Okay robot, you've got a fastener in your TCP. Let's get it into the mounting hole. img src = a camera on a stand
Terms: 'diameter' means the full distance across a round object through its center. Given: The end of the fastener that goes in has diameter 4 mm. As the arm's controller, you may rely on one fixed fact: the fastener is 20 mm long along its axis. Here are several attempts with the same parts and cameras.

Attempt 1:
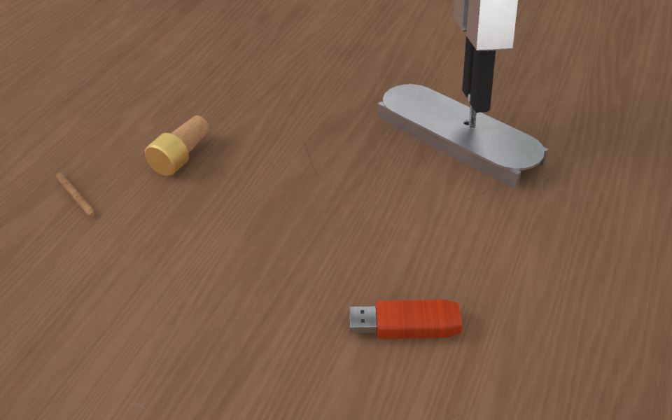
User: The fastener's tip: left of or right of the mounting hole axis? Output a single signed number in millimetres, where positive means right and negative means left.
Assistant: 2.8

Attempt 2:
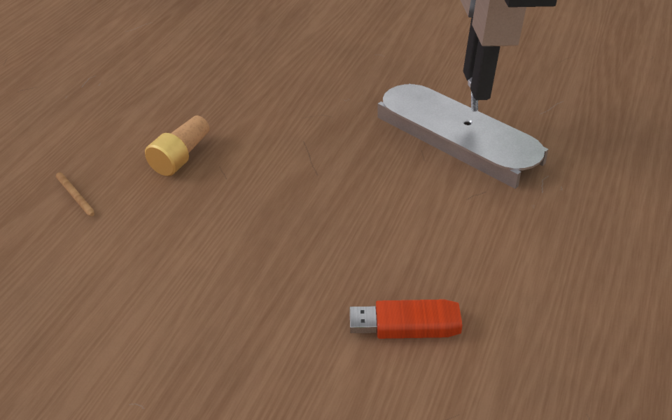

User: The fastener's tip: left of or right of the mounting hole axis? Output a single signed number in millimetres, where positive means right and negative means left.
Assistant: 3.2

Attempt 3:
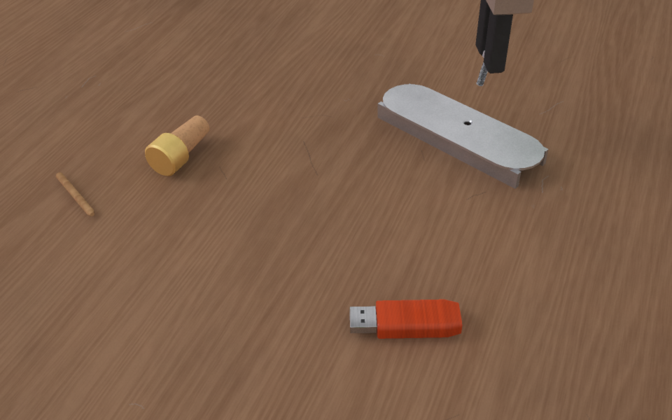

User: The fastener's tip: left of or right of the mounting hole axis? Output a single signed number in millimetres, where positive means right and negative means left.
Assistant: 4.1

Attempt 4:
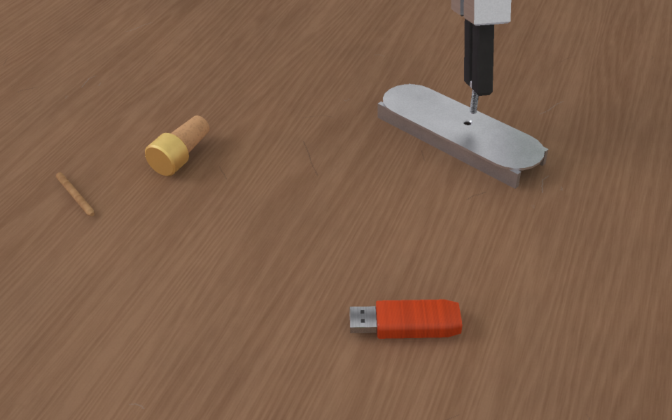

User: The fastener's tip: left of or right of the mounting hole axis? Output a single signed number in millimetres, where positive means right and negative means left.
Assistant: 2.4

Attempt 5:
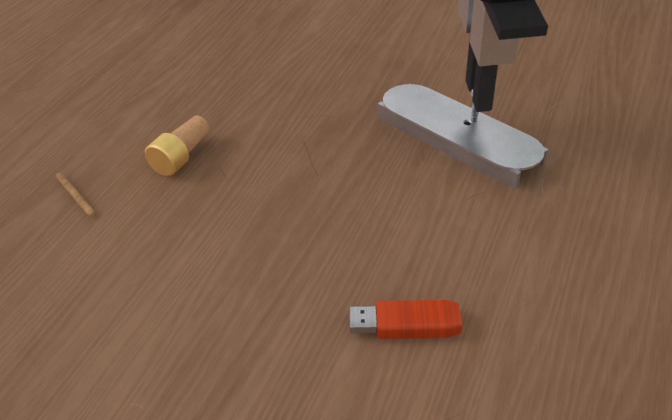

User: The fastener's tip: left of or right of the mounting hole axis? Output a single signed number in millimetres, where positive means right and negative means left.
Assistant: 3.4

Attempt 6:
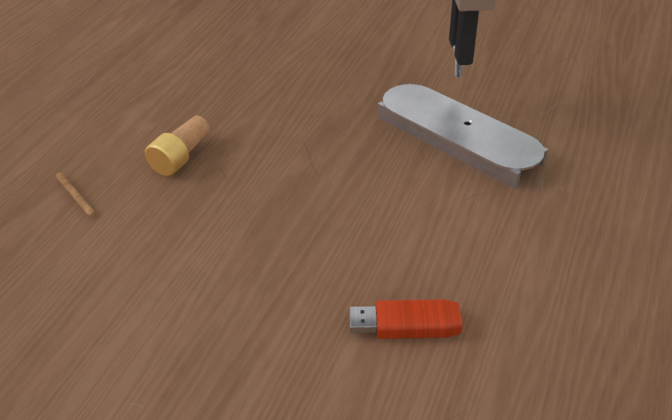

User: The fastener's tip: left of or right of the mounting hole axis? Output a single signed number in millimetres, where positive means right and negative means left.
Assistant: -8.4

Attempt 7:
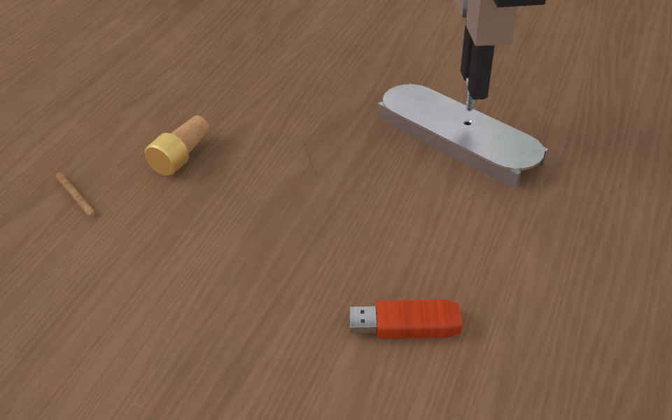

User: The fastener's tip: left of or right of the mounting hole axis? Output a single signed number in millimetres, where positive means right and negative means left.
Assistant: 0.0

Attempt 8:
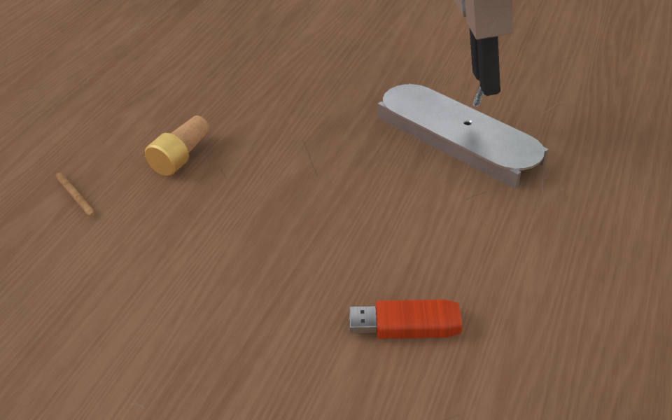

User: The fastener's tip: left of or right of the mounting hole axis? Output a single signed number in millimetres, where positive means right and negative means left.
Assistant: 3.4
